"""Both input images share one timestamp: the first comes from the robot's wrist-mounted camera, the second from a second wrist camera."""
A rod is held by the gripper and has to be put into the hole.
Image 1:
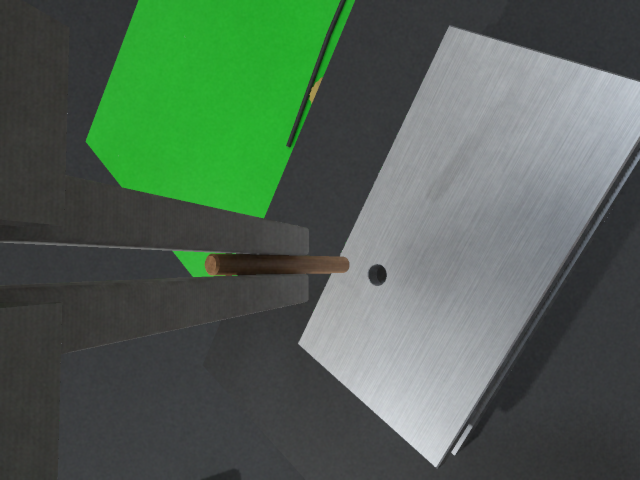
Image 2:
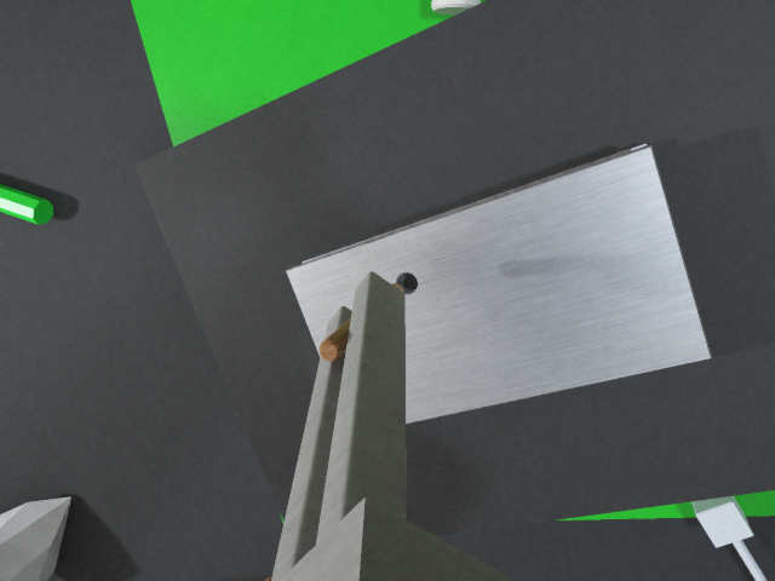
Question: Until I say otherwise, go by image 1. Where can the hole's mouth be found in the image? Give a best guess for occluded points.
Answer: (377, 274)
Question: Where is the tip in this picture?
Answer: (343, 264)
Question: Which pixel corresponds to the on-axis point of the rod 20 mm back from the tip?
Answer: (293, 264)
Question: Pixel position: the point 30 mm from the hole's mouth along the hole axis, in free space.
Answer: (310, 276)
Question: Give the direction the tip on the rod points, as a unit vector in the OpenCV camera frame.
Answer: [0.61, 0.04, 0.79]
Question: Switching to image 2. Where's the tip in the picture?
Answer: (396, 290)
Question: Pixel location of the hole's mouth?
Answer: (406, 283)
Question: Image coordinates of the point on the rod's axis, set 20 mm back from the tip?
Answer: (370, 314)
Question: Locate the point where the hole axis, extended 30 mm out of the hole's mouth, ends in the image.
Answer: (372, 315)
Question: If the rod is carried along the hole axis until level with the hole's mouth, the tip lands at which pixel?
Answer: (412, 275)
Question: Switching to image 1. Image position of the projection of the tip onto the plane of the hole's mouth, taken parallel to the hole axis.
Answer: (376, 264)
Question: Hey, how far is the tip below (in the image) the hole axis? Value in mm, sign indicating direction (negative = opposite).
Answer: -2.8
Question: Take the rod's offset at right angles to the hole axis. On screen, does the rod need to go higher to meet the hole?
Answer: No
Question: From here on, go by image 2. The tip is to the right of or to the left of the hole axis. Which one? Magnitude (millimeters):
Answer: 1.7 mm right
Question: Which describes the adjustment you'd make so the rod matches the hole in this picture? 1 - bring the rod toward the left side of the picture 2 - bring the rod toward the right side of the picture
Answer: 1
